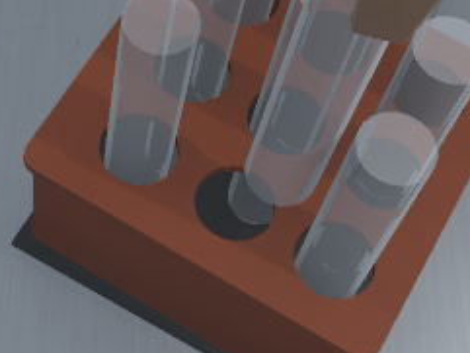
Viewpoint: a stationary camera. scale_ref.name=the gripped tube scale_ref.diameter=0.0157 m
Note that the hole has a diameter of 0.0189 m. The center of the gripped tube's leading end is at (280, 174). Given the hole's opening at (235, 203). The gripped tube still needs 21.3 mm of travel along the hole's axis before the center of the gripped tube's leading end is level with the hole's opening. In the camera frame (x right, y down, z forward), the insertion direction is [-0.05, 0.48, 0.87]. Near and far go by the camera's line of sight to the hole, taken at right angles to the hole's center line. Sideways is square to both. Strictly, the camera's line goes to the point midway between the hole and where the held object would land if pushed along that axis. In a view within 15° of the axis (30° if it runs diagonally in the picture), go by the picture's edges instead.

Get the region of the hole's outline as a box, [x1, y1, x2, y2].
[194, 166, 275, 240]
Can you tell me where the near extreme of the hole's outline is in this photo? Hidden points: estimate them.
(221, 238)
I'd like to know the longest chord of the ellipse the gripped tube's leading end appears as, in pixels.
66
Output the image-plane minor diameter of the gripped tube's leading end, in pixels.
59
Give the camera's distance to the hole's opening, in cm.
30.8 cm
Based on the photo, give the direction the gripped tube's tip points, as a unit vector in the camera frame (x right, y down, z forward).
[-0.05, 0.44, 0.90]
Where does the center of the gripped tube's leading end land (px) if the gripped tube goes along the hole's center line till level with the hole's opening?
(264, 213)
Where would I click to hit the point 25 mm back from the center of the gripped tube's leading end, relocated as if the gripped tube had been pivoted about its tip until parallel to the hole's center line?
(301, 120)
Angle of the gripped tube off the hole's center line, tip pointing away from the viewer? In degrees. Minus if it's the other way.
2.9
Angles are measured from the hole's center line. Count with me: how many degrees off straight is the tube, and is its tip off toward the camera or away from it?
2.9 degrees, away from the camera.
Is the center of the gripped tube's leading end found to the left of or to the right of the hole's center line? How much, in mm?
7.2 mm right
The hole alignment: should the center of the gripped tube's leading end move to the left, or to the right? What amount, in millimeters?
7.2 mm left
